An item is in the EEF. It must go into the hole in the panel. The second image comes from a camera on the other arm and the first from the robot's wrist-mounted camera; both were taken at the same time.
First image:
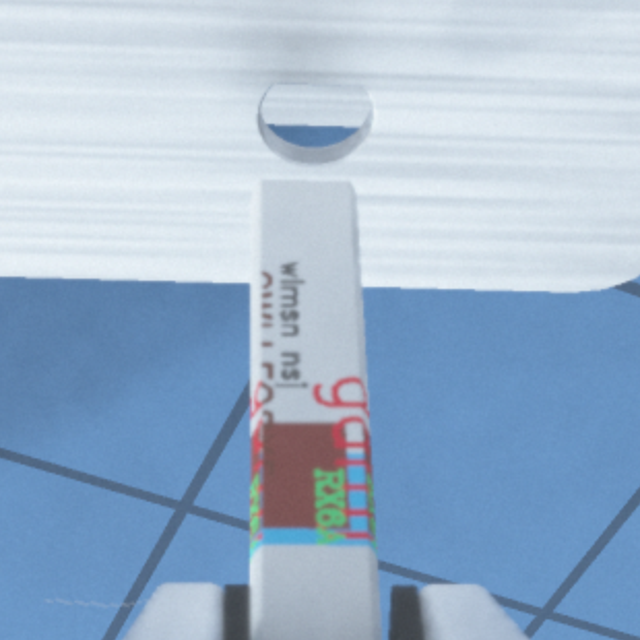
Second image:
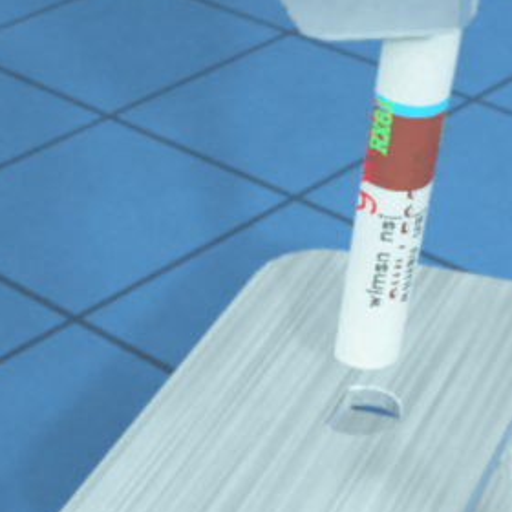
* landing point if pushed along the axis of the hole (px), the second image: (366, 418)
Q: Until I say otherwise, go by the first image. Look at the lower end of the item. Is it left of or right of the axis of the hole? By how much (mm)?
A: 1.5 mm left
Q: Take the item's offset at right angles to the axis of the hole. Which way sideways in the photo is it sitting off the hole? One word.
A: left
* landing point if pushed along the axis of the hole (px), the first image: (299, 129)
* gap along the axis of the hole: 9.9 mm
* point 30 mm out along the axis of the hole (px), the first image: (336, 356)
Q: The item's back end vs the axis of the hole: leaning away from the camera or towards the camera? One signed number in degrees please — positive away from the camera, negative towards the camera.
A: 11
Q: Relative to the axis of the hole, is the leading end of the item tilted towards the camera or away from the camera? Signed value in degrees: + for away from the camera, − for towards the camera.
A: -11
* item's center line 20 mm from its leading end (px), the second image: (389, 194)
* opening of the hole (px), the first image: (316, 117)
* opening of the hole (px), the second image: (361, 410)
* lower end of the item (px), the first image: (304, 199)
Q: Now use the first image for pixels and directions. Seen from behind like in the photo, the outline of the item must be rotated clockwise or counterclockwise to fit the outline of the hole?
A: clockwise
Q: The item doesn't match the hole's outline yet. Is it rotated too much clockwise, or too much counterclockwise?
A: It's rotated too much counterclockwise.
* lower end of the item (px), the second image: (363, 347)
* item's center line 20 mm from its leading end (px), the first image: (309, 407)
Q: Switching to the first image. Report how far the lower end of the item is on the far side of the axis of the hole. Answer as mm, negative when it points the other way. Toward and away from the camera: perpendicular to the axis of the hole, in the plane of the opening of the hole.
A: 1.0
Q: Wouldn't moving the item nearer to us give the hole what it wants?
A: Yes
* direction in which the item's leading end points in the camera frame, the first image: [0.01, -0.76, 0.65]
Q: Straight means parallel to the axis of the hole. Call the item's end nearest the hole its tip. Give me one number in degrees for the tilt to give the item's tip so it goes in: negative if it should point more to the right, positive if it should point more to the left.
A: +2°
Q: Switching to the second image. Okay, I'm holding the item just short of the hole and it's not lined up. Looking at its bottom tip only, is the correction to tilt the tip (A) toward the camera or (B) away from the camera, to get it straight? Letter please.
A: A
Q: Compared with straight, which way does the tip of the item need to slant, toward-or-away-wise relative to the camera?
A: Toward the camera
